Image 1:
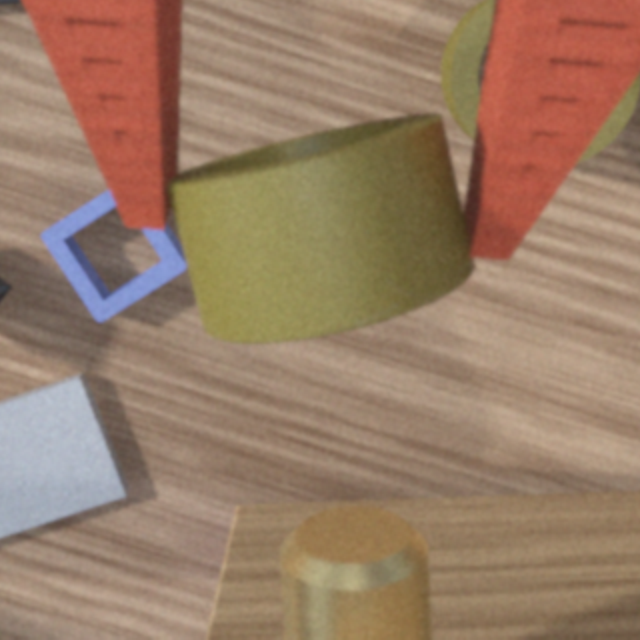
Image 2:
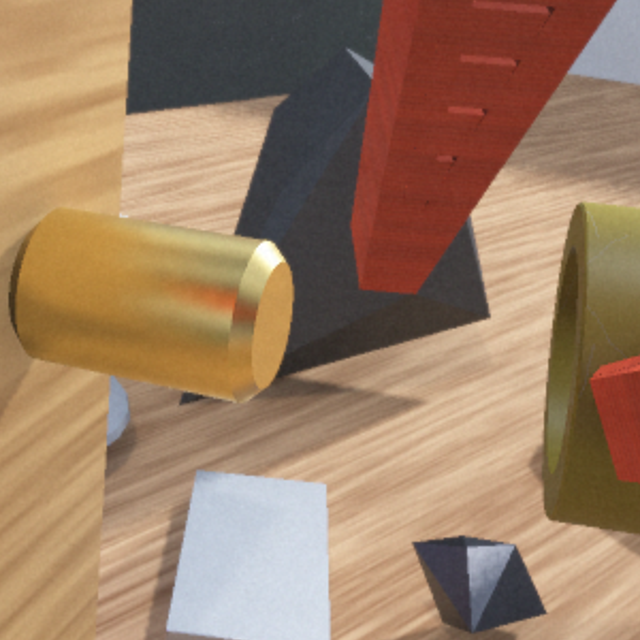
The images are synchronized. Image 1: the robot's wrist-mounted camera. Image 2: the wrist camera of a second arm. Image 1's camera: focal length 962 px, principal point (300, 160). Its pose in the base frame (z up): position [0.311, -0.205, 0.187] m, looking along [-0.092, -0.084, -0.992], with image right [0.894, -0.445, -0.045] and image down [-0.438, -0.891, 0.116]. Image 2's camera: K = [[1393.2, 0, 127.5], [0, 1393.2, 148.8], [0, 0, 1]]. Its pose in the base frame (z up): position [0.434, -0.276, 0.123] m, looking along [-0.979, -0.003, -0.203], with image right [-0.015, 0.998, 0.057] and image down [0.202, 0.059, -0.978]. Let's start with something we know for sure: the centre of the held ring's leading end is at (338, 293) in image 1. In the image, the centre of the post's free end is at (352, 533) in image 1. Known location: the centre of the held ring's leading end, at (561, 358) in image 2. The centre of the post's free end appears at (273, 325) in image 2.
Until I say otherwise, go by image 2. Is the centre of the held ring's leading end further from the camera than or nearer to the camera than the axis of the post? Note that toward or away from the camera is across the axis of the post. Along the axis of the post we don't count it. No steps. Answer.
nearer

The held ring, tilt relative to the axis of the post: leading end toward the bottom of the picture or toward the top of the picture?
down

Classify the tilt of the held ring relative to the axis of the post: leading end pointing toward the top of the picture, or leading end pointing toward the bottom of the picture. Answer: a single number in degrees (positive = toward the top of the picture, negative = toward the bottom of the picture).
-3

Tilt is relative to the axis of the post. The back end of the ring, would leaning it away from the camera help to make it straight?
No
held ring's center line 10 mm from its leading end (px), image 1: (319, 212)
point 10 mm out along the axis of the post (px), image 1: (348, 456)
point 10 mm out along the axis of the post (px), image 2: (360, 341)
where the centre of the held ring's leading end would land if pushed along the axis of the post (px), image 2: (274, 305)
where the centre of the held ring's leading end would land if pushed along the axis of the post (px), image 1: (352, 542)
